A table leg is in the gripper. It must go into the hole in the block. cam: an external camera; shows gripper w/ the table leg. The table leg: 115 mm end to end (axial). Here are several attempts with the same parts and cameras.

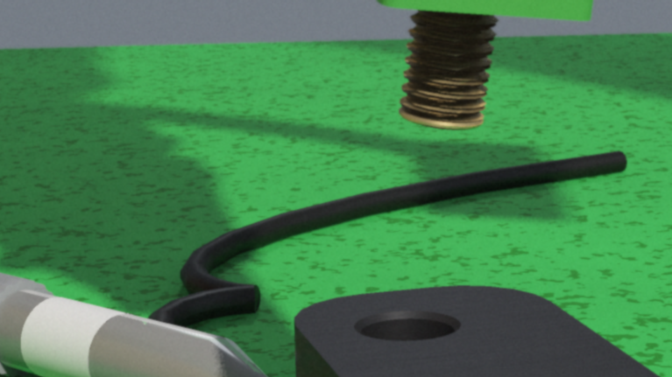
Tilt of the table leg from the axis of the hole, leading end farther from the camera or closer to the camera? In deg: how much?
Farther, 4°
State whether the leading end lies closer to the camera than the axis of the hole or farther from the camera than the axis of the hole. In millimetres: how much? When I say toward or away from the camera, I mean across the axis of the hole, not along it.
Closer, 2 mm
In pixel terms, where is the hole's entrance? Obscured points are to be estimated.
[407, 325]
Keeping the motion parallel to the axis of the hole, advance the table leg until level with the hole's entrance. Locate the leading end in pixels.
[443, 329]

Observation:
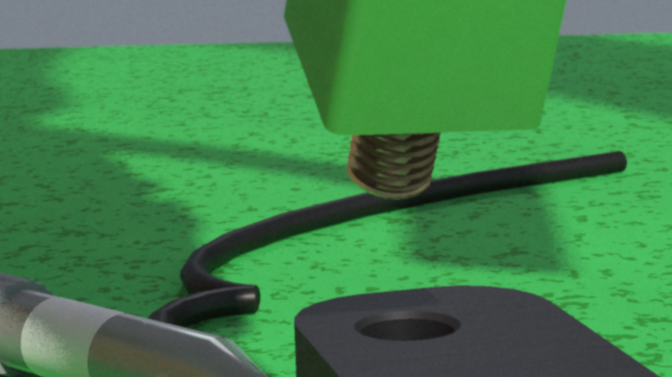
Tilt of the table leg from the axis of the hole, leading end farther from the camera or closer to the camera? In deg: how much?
Farther, 26°
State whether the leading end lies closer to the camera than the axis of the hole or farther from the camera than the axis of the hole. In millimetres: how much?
Closer, 4 mm
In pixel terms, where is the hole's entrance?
[407, 325]
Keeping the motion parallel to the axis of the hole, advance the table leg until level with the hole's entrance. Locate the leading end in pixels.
[392, 336]

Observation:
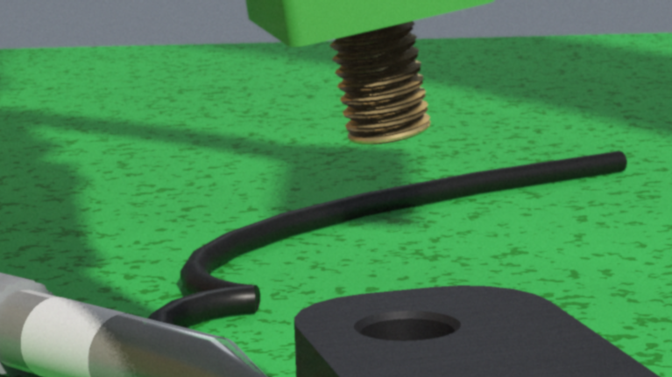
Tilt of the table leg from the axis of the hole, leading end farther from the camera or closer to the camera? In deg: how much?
Farther, 5°
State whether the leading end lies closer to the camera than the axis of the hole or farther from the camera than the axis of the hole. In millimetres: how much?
0 mm
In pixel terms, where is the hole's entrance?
[407, 325]
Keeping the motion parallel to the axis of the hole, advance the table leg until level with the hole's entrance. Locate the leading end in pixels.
[394, 325]
